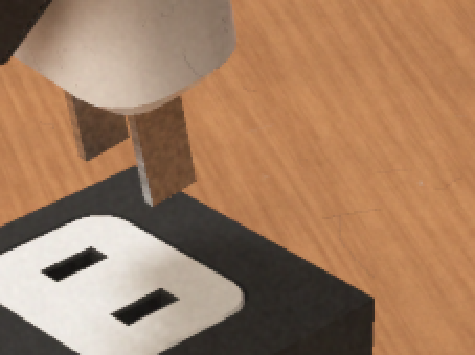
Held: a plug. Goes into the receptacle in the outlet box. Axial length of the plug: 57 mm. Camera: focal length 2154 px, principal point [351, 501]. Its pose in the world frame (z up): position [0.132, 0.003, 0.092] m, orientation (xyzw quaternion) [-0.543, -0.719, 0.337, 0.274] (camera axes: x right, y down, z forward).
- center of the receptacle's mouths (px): [109, 285]
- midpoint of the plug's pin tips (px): [137, 171]
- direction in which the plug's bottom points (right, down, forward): [0.10, 0.70, 0.71]
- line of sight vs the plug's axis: 54°
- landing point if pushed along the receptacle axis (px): [141, 278]
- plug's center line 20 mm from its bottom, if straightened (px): [131, 10]
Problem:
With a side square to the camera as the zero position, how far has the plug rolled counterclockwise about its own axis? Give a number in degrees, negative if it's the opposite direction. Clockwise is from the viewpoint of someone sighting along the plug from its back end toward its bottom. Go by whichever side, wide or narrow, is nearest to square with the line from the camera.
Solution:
30
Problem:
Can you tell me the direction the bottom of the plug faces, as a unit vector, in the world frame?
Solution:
[-0.15, 0.09, -0.99]
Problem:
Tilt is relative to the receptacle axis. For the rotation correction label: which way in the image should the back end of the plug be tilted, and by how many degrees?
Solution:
Right, 8°
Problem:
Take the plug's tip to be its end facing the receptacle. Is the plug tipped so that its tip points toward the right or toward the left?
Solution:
Its tip points toward the right.
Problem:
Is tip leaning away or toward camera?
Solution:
away
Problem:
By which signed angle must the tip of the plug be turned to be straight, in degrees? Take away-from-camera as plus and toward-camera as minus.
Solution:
-6°
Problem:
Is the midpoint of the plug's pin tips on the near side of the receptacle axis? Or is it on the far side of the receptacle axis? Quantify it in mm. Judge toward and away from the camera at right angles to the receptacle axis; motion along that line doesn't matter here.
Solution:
far side, 1.2 mm
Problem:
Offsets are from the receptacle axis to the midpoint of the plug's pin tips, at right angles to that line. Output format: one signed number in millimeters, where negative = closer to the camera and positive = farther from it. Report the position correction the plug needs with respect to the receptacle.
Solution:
-1.2
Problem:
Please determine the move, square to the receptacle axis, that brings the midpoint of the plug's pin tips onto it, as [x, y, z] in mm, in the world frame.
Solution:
[2.5, -3.2, 0.0]
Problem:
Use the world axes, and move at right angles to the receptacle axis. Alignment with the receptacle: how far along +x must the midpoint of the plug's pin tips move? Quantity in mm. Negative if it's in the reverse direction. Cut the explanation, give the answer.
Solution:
2.5
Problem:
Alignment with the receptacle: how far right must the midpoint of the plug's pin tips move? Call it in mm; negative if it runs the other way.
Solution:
-3.9
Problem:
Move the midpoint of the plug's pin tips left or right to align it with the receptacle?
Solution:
left
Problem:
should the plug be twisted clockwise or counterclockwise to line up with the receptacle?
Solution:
counterclockwise
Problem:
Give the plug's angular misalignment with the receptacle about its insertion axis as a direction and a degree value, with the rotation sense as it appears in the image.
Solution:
clockwise 5 deg
